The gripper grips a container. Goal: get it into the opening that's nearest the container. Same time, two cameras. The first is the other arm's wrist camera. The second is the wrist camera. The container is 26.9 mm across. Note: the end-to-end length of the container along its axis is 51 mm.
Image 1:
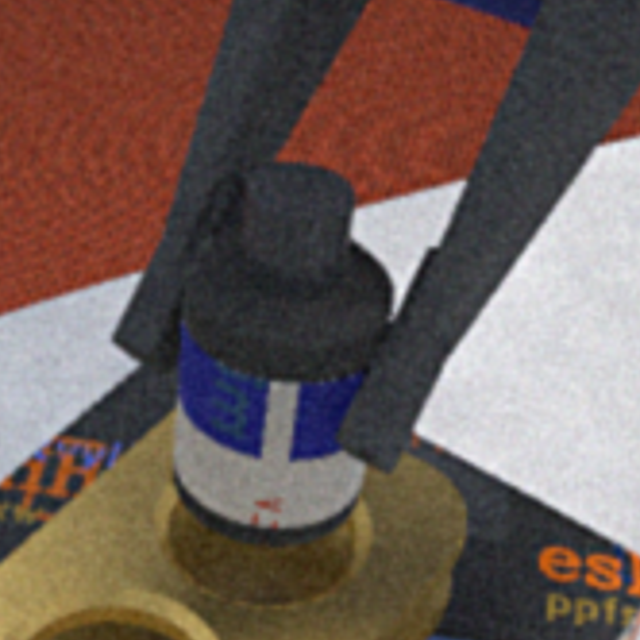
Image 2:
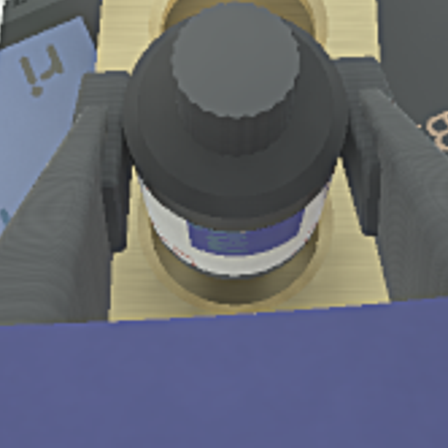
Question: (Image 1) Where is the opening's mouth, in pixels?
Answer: [263, 523]
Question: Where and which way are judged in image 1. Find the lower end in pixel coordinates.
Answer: [265, 488]
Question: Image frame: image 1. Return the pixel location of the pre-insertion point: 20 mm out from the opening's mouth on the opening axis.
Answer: [274, 426]
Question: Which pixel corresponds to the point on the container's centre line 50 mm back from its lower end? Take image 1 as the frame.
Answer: [300, 196]
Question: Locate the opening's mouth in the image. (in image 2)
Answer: [235, 217]
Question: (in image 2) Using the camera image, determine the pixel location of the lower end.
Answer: [234, 197]
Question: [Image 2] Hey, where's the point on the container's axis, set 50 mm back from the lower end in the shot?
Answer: [235, 62]
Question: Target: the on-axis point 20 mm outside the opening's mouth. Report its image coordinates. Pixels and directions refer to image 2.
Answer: [235, 176]
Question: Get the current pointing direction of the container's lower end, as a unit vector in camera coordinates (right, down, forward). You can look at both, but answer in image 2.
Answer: [-0.04, 0.36, 0.93]
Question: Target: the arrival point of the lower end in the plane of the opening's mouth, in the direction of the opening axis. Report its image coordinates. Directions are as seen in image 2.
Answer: [234, 213]
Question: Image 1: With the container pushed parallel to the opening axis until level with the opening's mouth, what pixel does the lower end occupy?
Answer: [261, 526]
